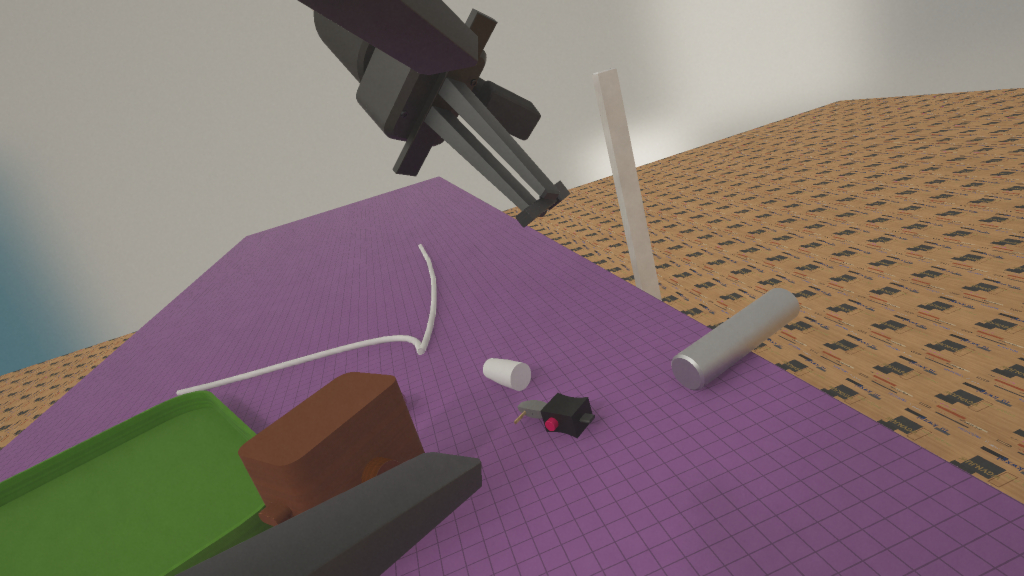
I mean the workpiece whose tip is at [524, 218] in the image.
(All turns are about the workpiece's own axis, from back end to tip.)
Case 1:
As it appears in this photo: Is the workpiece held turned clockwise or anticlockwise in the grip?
clockwise
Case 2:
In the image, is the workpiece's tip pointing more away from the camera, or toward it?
toward
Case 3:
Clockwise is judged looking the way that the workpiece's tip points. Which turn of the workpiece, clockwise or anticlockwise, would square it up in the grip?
clockwise
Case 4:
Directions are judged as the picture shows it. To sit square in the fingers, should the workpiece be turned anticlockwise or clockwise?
anticlockwise
